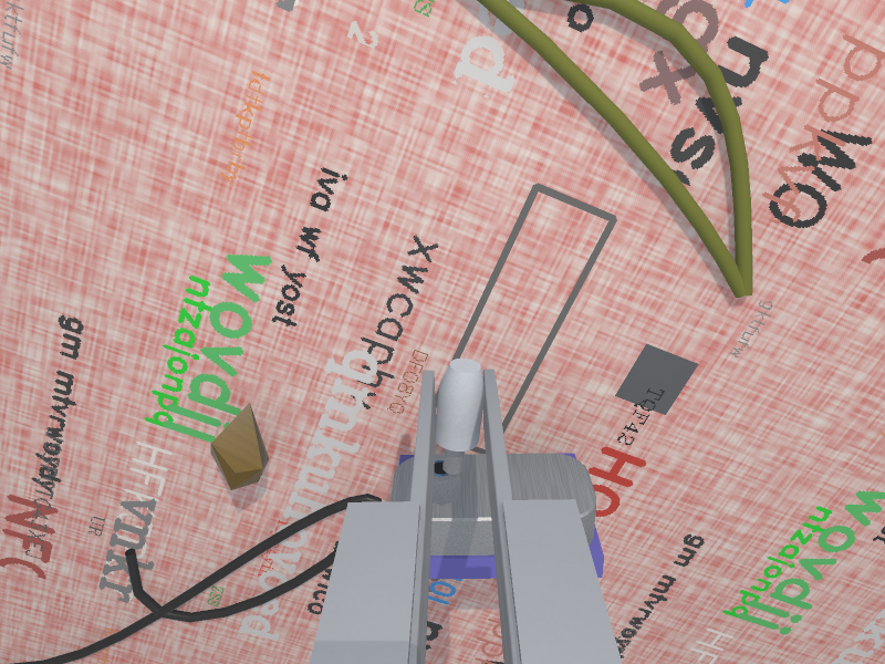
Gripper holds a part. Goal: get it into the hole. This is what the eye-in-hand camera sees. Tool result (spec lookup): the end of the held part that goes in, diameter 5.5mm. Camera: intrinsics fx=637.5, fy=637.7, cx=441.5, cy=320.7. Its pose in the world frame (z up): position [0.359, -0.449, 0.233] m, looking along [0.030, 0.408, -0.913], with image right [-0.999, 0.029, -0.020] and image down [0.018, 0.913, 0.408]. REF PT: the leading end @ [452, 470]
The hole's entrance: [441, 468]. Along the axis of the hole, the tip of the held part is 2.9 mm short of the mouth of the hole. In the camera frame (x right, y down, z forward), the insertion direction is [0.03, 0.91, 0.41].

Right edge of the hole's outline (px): [451, 467]
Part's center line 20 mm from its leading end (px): [459, 409]
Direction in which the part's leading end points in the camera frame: [-0.09, 0.91, 0.41]
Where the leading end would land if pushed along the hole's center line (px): [452, 479]
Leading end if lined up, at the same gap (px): [440, 459]

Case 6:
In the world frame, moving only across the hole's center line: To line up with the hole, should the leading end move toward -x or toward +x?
+x

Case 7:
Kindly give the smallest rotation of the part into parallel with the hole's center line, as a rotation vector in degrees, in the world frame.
[0, 0, 7]

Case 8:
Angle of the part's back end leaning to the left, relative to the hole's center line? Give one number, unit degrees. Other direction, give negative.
-7.0

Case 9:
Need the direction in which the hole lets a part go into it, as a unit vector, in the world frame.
[0.00, 1.00, 0.00]

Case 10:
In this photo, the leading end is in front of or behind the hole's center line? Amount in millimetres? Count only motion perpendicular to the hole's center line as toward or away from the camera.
5.2 mm in front

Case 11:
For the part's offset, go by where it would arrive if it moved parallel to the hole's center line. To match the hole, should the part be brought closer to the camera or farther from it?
Farther
